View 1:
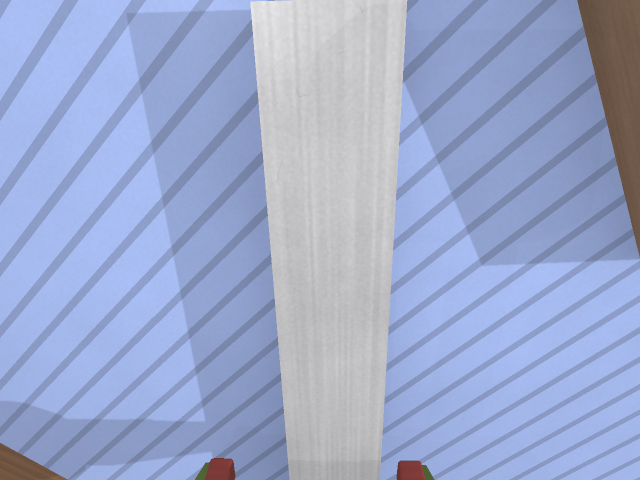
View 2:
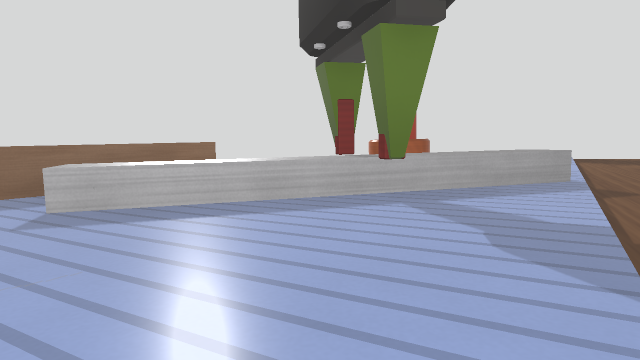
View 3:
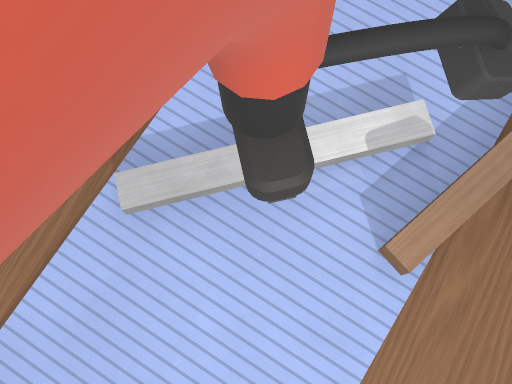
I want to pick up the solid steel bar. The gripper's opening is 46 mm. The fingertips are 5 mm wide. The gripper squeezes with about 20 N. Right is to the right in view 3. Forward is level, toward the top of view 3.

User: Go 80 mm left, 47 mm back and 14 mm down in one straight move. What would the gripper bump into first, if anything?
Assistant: The solid steel bar
